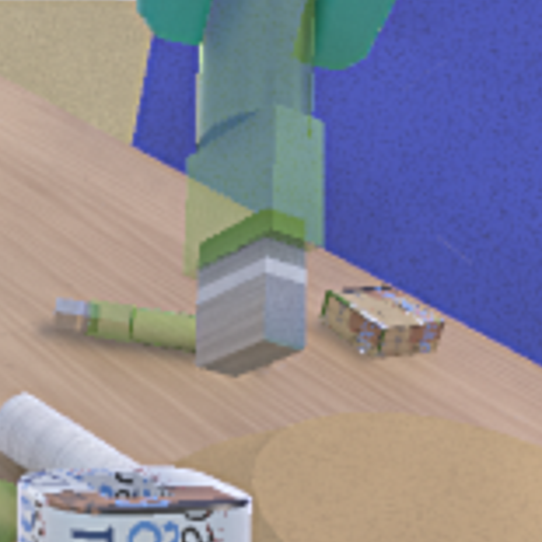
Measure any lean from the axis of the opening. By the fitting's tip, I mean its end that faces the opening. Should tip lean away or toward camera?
away
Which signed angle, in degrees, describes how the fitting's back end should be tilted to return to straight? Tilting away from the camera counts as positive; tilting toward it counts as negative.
-24.7°
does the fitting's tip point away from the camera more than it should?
no
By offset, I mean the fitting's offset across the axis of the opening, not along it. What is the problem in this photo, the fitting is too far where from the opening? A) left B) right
B
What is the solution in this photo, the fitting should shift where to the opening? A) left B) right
A
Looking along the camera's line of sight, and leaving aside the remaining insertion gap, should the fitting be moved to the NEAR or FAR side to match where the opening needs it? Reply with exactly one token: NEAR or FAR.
NEAR
